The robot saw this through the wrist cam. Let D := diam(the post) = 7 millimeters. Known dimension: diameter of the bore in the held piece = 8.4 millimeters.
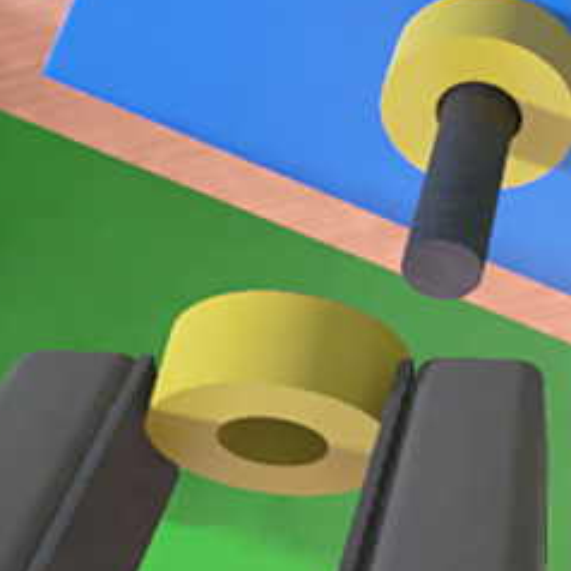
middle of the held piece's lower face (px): (295, 350)
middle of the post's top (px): (442, 270)
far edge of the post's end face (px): (433, 298)
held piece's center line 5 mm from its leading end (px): (280, 409)
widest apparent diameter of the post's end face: 83 px
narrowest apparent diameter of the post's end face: 59 px
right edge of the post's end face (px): (482, 280)
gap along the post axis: 9.2 mm
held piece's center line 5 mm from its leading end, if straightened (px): (278, 400)
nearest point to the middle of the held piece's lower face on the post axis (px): (422, 353)
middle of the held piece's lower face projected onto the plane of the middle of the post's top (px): (322, 267)
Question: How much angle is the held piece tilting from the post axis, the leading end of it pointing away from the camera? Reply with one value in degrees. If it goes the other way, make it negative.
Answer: -13
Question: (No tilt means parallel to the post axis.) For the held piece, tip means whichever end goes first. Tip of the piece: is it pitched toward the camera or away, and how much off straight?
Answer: Toward, 13°
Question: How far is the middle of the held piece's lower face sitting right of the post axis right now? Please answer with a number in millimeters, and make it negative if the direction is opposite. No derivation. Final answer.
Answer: -9.6
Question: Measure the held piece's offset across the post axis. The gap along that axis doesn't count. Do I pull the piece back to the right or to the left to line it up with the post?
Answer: right
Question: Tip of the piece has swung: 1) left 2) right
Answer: 1
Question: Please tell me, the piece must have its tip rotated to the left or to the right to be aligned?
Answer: To the right.
